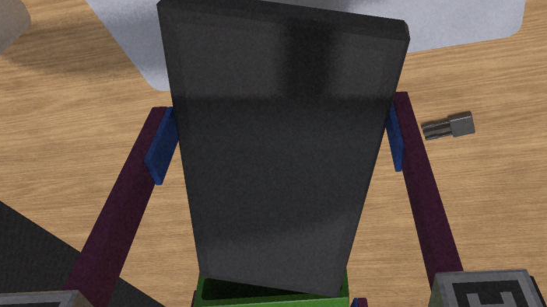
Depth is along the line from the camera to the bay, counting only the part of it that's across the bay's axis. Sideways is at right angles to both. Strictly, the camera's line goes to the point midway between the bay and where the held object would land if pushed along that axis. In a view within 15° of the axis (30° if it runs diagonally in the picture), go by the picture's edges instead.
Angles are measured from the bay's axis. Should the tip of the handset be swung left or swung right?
It should be swung right.

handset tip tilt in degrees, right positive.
-9

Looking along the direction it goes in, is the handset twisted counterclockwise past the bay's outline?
No.

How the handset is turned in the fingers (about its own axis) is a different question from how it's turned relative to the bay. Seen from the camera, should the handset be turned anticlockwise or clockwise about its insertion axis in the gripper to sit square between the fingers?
Anticlockwise

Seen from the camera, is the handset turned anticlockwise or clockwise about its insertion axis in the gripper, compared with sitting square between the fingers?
Clockwise

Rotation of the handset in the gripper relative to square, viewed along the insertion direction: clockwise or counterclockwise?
Clockwise
